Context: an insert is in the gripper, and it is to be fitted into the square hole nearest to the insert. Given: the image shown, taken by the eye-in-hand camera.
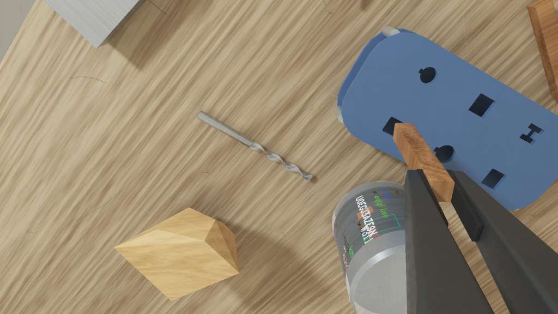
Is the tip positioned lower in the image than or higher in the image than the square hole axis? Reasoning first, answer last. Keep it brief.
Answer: Tip at (402, 131), square hole at (393, 127)
Gap along the axis ≈ 21.5 mm
Pushed straight in, it lands at (389, 114)
Its miss has a component of 12.5 px up in the image
Scale that way ≈ 2.0 px/mm
Offset = 12.5 / 2.0 = 6.2 mm
Answer: Higher
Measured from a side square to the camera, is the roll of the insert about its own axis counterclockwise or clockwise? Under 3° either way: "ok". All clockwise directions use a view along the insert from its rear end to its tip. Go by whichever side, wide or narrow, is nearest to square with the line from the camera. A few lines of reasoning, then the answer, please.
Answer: Across its tip, its midline runs from (393, 131) to (411, 131)
Square to the camera, that would run from (394, 136) to (410, 126)
So it's rolled about 36° clockwise
Answer: Clockwise
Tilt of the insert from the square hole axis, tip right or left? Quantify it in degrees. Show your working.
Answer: Tip at (402, 131)
50 mm back along its center line: (440, 191)
If it were straight, that would be at (451, 190)
The difference has a component of 10.5 px left
At about 3.18 px/mm, that's 10.5 / 3.18 = 3.3 mm
Its rear end leans asin(3.3 / 50) = 4° that way, so its tip points right
Answer: Right, 4°
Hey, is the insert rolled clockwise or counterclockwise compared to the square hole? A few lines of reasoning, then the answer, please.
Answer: Across its tip, its midline runs from (393, 131) to (411, 131)
Matched to the square hole, that would run from (395, 127) to (410, 135)
So it's rolled about 28° counterclockwise
Answer: Counterclockwise
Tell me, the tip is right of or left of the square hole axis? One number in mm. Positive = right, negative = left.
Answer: -2.8
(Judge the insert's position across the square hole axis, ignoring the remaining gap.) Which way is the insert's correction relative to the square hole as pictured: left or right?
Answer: Right
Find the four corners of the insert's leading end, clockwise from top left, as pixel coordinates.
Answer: (394, 122), (413, 123), (410, 139), (392, 139)
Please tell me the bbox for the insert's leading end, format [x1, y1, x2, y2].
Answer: [392, 122, 413, 139]
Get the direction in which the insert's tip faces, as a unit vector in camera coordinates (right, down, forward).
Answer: [0.04, -0.43, 0.90]
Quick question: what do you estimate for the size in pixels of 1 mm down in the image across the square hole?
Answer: 2.0
